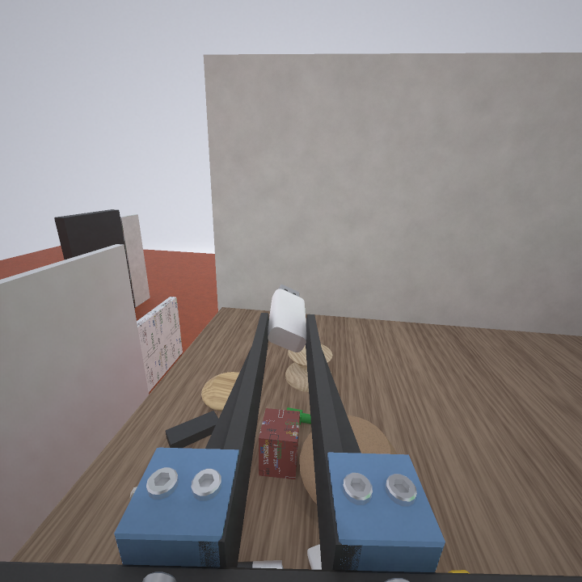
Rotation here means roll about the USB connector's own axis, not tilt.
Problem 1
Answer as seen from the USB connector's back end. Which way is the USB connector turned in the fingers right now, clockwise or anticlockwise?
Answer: Clockwise

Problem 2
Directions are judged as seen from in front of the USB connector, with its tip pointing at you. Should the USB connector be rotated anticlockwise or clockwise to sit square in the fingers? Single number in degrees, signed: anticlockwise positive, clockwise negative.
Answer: -25

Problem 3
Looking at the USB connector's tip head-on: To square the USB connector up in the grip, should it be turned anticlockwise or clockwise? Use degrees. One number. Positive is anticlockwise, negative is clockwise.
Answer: -25
